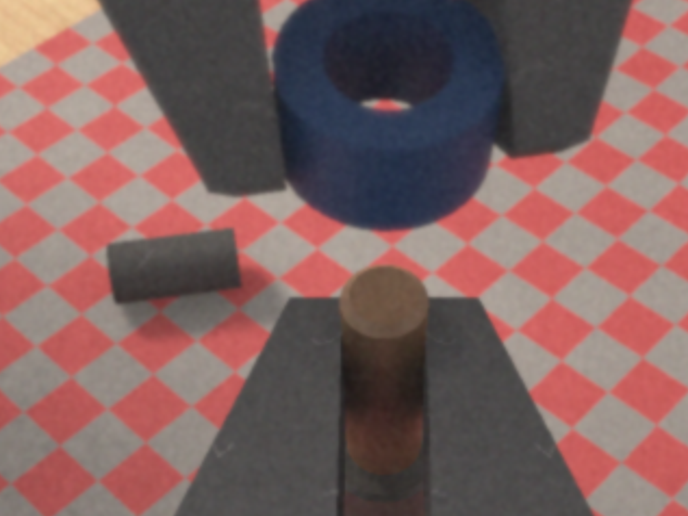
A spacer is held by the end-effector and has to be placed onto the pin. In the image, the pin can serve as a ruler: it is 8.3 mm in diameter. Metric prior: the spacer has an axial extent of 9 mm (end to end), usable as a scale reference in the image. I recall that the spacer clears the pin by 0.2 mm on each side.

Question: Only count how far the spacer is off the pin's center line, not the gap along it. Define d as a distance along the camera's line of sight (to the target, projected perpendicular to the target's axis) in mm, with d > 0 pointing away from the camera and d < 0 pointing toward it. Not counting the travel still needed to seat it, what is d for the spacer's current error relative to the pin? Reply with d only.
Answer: -6
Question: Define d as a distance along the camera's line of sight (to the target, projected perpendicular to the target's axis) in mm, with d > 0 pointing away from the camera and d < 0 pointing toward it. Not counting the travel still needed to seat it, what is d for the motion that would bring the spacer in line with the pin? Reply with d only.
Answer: 6
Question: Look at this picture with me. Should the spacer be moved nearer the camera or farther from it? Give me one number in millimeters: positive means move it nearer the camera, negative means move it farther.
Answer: -6 mm
